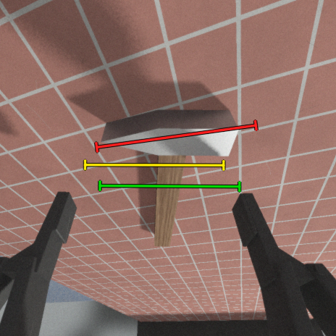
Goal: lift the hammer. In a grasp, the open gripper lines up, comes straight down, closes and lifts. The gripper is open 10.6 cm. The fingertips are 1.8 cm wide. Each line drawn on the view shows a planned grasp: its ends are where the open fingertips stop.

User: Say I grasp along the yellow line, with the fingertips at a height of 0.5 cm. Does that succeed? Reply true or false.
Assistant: true
